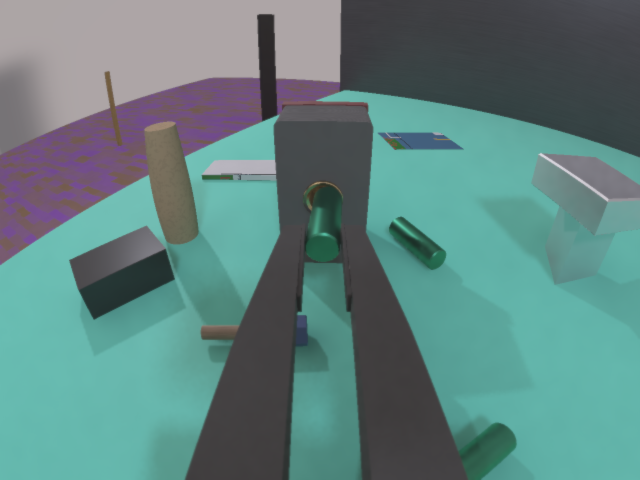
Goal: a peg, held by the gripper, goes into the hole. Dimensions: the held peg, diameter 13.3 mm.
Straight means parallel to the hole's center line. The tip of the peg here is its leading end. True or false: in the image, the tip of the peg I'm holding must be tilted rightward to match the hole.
False
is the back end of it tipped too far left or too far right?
left
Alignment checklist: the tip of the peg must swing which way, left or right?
left
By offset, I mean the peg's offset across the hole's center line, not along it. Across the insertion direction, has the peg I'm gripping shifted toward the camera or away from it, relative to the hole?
It has shifted toward the camera.
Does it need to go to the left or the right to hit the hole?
left
